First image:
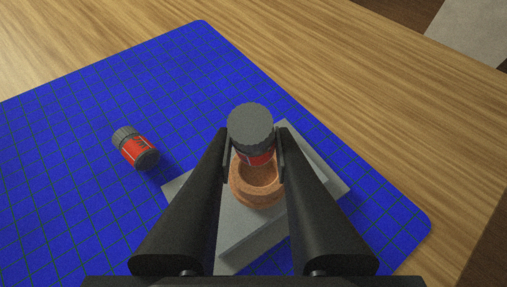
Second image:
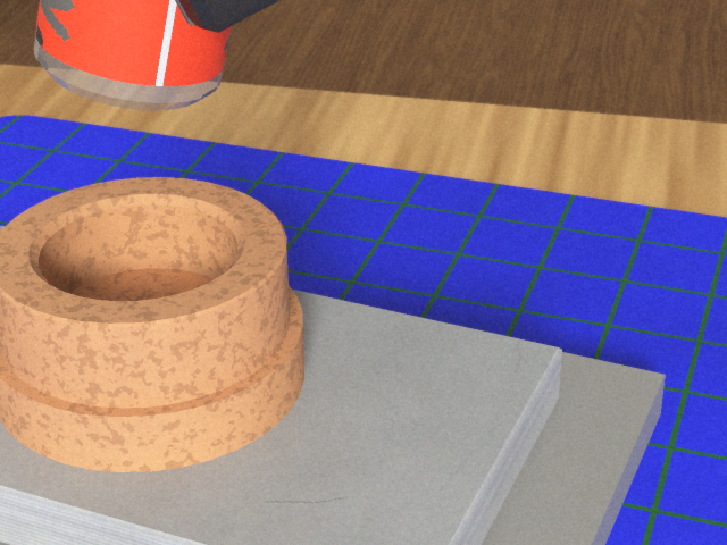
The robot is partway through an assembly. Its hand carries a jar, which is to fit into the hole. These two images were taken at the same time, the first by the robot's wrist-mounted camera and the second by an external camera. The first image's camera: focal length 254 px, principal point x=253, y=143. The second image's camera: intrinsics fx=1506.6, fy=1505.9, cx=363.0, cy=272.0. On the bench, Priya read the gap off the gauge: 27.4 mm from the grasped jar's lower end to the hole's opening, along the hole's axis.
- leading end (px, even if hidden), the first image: x=255, y=148
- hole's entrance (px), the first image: x=259, y=168
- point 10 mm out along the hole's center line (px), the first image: x=259, y=161
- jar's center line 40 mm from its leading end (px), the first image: x=249, y=124
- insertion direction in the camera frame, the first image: [0.00, 0.53, 0.85]
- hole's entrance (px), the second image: x=138, y=244
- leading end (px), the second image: x=126, y=77
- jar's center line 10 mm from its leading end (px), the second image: x=137, y=7
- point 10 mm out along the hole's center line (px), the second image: x=132, y=183
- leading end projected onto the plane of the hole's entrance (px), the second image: x=143, y=252
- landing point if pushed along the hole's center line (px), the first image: x=255, y=167
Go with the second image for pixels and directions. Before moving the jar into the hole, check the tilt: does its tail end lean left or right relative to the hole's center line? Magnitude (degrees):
right, 13°
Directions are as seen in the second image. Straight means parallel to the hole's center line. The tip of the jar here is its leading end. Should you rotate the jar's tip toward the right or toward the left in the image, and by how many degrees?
Toward the right, 13°
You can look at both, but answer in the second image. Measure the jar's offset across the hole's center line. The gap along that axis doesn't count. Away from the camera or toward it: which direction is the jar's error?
Toward the camera.
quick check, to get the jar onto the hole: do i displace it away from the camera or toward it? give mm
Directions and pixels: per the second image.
away from the camera, 2.5 mm
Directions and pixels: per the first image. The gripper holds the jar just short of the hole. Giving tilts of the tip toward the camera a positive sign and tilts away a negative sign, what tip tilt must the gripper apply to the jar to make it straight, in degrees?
+12°
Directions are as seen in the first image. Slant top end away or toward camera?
away
